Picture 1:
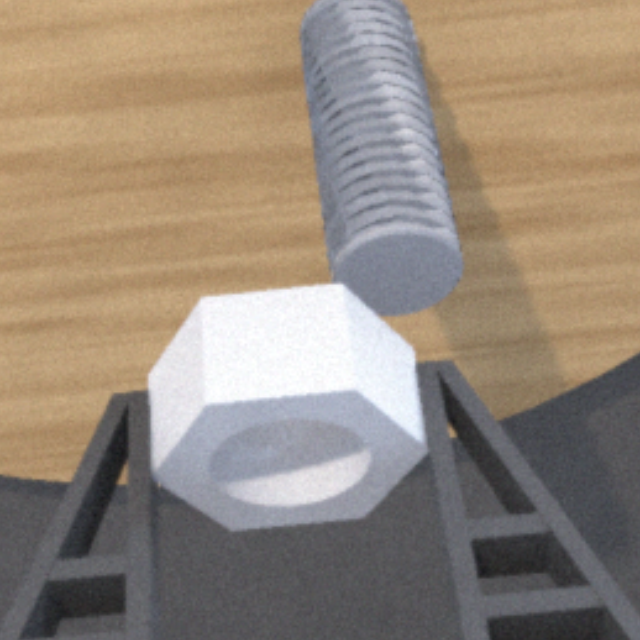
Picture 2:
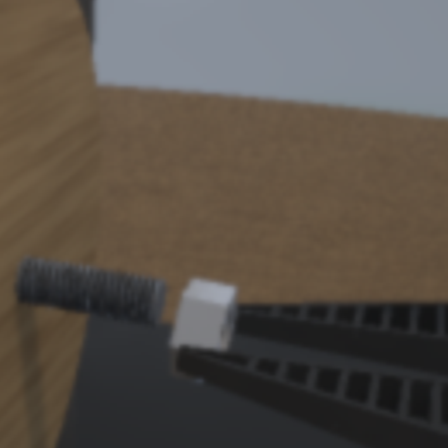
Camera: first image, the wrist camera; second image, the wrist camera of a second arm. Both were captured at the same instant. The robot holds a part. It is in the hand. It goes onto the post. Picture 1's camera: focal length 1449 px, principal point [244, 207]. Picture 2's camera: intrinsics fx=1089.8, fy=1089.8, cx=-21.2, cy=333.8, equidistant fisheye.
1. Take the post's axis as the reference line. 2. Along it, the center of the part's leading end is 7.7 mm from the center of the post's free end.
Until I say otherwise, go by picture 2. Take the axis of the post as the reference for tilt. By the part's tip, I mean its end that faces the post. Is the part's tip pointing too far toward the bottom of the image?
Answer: No
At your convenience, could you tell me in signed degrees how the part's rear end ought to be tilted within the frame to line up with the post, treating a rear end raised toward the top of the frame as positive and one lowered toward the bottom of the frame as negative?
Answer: +2.5°
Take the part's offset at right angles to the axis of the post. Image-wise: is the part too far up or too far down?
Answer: Too far down
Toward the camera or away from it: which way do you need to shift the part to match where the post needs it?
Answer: Away
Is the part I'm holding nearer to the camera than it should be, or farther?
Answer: It's nearer than it should be.
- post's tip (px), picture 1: [397, 275]
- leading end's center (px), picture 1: [280, 358]
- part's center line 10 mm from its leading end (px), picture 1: [289, 462]
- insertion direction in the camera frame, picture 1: [-0.06, -0.71, 0.70]
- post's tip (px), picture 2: [160, 302]
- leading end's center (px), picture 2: [181, 326]
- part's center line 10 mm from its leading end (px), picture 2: [224, 336]
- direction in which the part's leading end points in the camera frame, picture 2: [-0.92, -0.22, 0.33]
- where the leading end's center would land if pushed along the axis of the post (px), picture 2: [148, 320]
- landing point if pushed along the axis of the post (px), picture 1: [273, 289]
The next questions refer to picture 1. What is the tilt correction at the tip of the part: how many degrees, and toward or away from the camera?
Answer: 2.8° away from the camera
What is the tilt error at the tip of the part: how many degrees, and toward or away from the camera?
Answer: 2.8° toward the camera
